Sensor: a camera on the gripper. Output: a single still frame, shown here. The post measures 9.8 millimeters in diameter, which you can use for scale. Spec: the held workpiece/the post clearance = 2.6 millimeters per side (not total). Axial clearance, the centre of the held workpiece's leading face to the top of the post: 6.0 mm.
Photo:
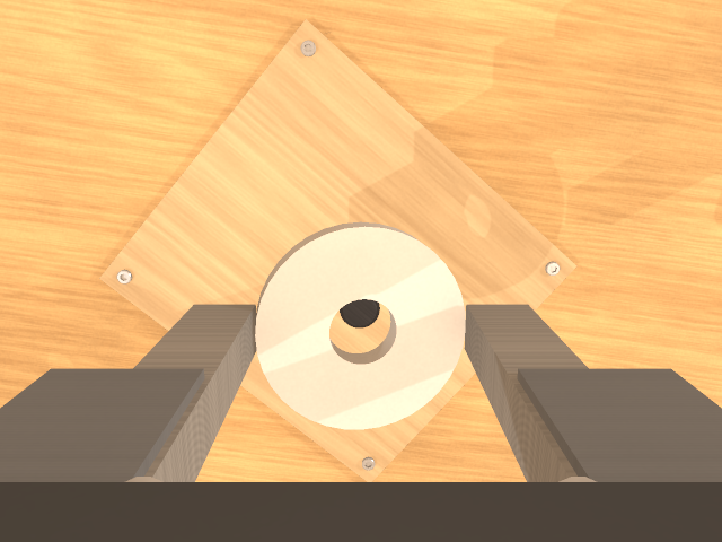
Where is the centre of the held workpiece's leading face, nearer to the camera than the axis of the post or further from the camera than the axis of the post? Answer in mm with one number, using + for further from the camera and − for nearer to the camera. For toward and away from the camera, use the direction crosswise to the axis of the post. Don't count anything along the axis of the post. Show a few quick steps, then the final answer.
Leading end at [358, 322], post at [359, 309]
Gap along the axis ≈ 6.0 mm
Pushed straight on, it lands at [357, 315]
Its miss has a component of 5.0 px further from the camera
Scale that way ≈ 3.99 px/mm
Offset = 5.0 / 3.99 = 1.3 mm
So: 1.3
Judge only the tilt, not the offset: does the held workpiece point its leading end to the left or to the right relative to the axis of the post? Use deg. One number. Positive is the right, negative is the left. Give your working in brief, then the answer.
Leading end at [358, 322]
10 mm back along its center line: [365, 337]
If it were straight, that would be at [360, 337]
The difference has a component of 5.7 px to the right
At about 4.65 px/mm, that's 5.7 / 4.65 = 1.2 mm
Its tail end leans asin(1.2 / 10) = 7° that way, so its leading end points to the left
So: -7
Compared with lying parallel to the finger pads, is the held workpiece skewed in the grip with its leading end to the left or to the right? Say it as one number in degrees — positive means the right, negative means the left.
-9
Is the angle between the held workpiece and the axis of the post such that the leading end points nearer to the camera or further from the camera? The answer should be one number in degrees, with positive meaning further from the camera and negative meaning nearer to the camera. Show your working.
If it were straight, the held workpiece would be seen about 18° from end-on
It's seen about 20° from end-on
Its tail end leans 20 - 18 = 2° further from the camera, so its leading end points nearer to the camera
So: -2
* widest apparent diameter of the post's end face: 34 px
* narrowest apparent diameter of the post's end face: 32 px
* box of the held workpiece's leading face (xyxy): [255, 222, 456, 416]
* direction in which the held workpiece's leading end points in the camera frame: [-0.15, -0.23, 0.96]
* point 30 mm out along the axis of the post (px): [364, 354]
